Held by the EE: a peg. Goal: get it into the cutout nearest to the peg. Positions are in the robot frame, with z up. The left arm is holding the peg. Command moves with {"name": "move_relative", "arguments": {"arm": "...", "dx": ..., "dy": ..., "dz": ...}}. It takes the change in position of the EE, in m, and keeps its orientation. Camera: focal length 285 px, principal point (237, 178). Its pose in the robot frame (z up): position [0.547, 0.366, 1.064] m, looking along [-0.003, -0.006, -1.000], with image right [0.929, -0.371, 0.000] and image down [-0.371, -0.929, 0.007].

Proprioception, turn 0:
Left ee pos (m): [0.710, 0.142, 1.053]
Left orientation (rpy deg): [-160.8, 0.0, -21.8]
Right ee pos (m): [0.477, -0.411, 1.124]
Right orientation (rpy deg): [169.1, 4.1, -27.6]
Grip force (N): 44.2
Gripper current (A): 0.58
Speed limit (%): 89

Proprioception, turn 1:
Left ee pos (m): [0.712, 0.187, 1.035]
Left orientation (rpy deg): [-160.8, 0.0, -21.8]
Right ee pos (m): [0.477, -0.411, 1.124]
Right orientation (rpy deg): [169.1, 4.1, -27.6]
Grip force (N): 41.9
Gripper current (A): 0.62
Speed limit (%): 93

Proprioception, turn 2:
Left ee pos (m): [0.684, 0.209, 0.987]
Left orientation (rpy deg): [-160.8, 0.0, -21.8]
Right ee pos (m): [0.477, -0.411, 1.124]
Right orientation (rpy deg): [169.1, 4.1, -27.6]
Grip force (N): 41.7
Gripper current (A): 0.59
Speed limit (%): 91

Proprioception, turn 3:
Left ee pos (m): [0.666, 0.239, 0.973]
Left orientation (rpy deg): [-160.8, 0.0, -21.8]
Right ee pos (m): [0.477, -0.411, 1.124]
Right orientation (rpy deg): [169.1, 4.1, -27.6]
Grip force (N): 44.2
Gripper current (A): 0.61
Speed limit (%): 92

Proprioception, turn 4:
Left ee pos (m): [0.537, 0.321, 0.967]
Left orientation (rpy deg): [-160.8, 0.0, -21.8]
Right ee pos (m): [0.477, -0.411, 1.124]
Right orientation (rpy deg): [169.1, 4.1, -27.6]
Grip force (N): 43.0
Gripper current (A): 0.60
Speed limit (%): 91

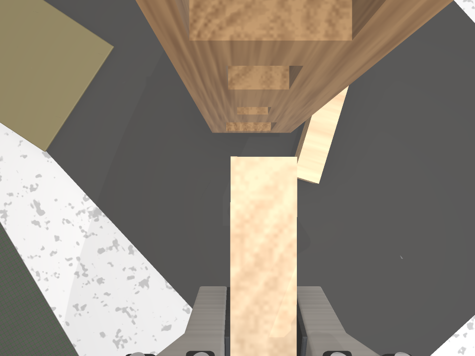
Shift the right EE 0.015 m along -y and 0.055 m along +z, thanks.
{"name": "move_relative", "arguments": {"arm": "right", "dx": 0.000, "dy": -0.015, "dz": 0.055}}

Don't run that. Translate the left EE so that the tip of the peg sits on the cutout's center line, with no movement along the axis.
{"name": "move_relative", "arguments": {"arm": "left", "dx": 0.000, "dy": 0.000, "dz": 0.001}}
